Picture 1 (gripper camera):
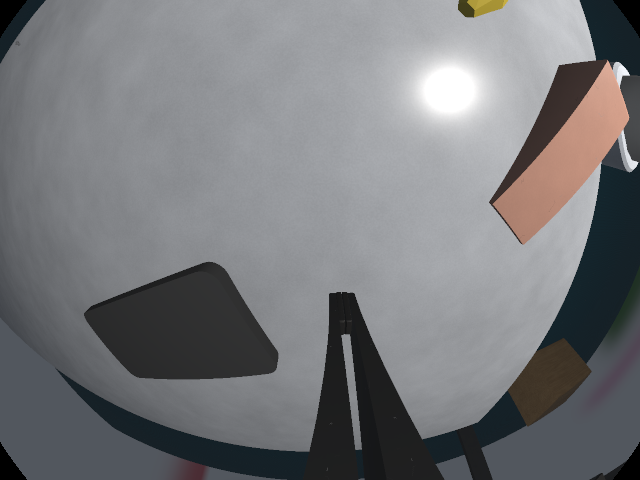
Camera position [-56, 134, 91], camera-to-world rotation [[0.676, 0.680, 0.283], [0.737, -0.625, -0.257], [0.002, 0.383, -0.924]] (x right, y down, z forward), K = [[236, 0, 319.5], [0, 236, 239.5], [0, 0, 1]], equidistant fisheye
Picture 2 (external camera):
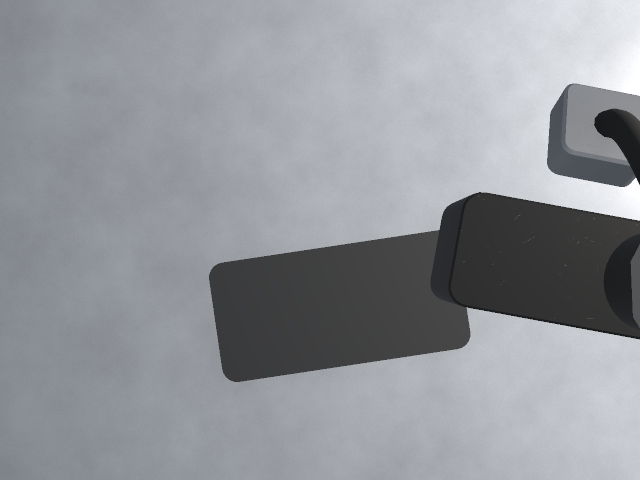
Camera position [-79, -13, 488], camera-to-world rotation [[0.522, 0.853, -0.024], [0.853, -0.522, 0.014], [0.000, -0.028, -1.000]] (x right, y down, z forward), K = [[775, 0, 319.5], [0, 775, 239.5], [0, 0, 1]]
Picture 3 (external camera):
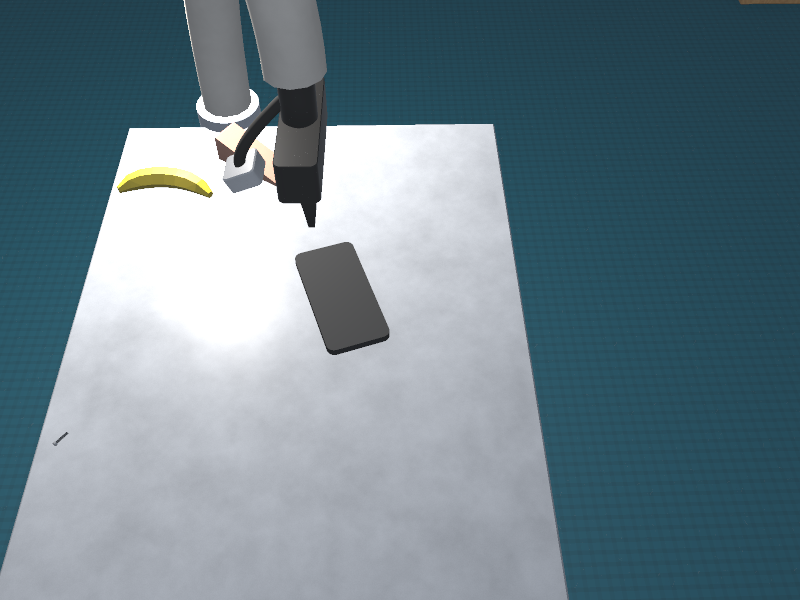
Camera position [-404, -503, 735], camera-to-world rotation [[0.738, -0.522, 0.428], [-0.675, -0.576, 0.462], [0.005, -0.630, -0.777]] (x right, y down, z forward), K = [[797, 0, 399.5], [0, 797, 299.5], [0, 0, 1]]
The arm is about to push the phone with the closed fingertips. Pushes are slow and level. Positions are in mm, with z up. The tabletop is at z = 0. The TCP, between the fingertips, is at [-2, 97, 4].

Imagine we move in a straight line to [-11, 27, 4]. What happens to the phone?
It slides, and turns clockwise by about 10° (seen from above).
